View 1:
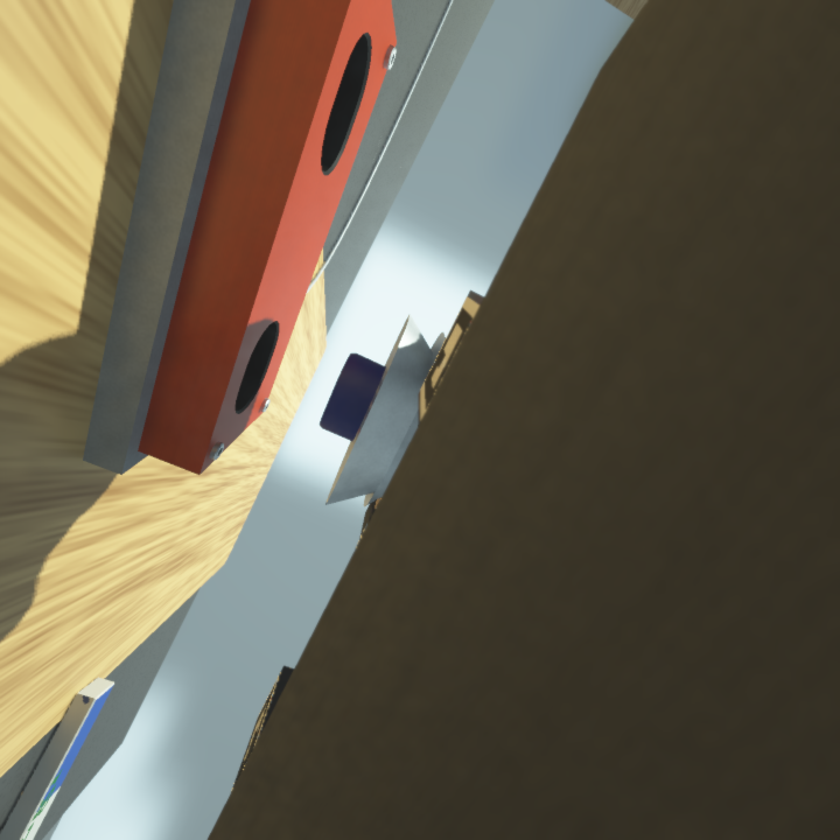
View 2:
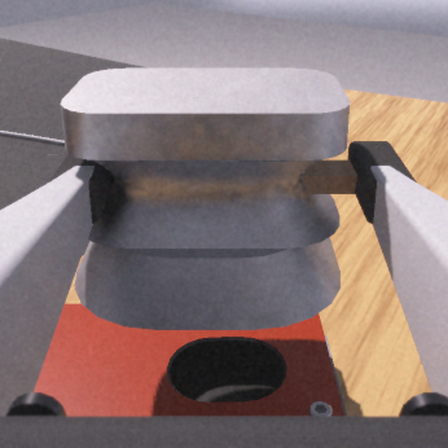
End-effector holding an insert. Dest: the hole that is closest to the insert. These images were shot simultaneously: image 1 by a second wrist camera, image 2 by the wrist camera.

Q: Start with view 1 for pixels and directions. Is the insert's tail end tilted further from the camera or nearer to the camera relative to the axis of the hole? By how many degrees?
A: 0 degrees

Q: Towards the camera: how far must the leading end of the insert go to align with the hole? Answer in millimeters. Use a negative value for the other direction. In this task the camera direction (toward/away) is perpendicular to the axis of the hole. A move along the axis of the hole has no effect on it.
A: -1.6

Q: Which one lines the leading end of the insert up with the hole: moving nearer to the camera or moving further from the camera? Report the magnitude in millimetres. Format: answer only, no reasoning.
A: further, 1.6 mm

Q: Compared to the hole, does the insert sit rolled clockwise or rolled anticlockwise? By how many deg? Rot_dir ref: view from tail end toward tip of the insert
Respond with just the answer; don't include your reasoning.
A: clockwise, 1 degree

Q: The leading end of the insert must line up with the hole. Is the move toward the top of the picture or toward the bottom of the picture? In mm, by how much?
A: down, 3.5 mm

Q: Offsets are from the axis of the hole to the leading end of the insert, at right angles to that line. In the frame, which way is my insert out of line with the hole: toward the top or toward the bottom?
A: top
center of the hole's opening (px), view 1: (258, 368)
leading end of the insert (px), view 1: (335, 389)
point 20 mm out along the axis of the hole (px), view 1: (321, 395)
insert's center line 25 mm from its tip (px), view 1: (410, 422)
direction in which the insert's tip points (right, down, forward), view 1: [-0.90, -0.40, -0.15]
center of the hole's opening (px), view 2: (226, 367)
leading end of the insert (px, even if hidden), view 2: (210, 290)
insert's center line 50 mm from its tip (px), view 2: (207, 90)
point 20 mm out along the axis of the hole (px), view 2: (226, 300)
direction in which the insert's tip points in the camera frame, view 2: [0.00, 0.94, 0.35]
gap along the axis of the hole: 23.0 mm
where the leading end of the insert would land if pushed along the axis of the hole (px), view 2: (211, 367)
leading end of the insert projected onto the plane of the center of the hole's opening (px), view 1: (261, 356)

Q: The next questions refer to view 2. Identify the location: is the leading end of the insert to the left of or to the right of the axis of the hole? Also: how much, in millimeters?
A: left, 3.8 mm

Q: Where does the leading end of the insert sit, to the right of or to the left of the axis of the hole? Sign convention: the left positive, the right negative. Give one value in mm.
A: 3.8
